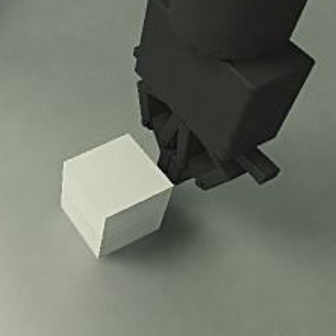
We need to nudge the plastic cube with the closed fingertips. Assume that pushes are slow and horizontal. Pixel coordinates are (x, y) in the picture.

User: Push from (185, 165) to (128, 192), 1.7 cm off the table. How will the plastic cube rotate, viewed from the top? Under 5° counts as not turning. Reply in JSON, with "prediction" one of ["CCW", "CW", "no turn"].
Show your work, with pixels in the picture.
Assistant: In the picture, it goes mostly left.
The center of mass is at (113, 196).
The push's line passes through the center of mass.
Pushing left, through the center of mass, slides it with almost no turn.
Answer: {"prediction": "no turn"}
